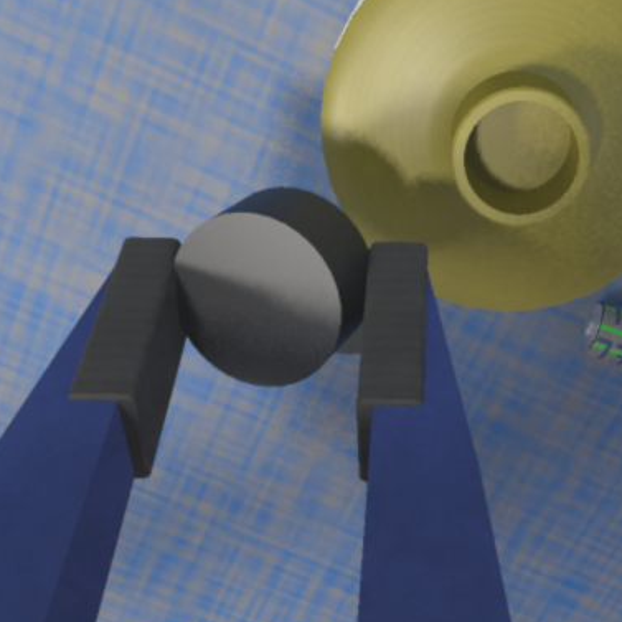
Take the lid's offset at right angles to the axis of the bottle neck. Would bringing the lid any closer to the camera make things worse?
No
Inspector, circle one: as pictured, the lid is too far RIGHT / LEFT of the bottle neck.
Left
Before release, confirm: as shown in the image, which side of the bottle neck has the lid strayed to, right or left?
Left
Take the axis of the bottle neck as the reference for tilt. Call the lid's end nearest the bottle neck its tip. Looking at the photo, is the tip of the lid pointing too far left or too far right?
It's pointing too far right.
